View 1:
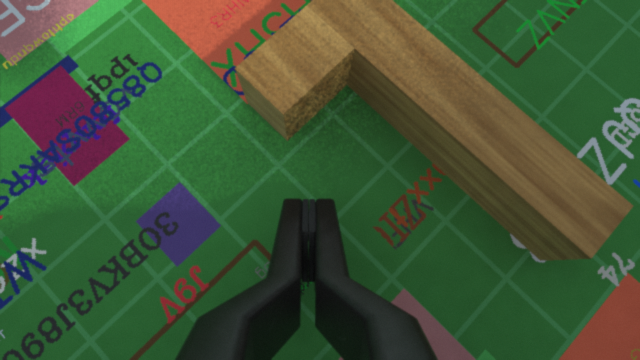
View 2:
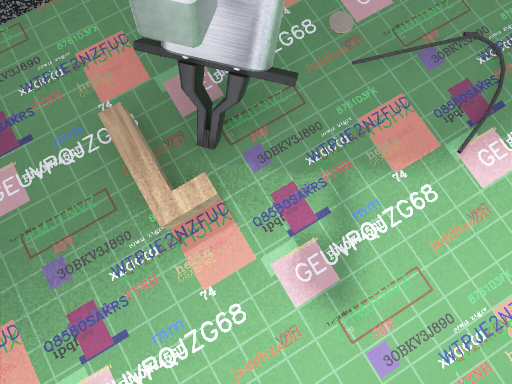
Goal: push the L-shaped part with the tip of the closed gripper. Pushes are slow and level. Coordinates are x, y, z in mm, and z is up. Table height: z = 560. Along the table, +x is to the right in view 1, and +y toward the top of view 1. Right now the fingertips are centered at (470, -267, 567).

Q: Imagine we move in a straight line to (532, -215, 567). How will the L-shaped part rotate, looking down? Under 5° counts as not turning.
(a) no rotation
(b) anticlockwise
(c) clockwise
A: b

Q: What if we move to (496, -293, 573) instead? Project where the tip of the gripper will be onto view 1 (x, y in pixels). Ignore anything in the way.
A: (410, 322)

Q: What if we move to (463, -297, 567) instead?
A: (285, 331)
